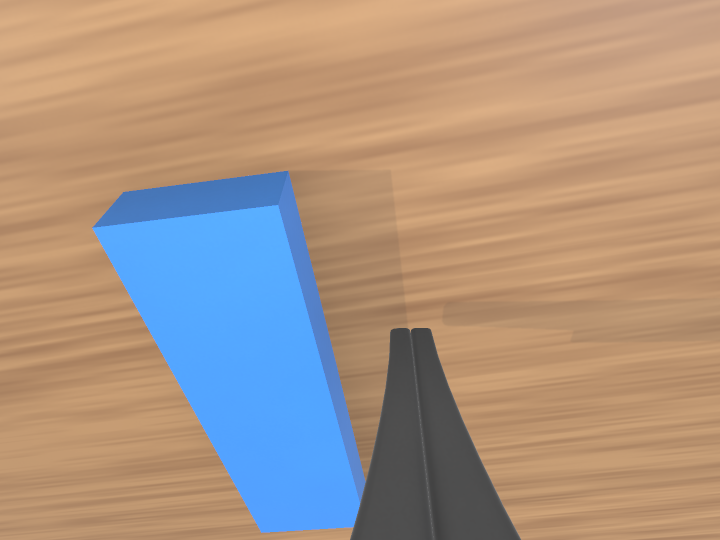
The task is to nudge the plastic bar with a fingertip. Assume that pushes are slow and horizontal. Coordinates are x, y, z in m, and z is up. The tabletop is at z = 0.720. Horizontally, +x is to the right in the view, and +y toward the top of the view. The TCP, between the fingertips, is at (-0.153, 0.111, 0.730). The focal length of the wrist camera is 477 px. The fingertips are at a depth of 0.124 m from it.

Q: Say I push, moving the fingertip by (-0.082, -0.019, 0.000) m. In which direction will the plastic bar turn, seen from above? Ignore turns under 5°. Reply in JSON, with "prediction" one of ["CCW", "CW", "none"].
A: {"prediction": "CCW"}

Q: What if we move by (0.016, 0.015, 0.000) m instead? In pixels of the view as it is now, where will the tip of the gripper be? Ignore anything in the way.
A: (481, 294)

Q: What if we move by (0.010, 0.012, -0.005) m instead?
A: (450, 288)

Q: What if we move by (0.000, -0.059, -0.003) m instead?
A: (398, 455)

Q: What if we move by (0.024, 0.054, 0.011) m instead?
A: (570, 159)

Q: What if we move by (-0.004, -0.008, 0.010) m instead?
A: (394, 389)
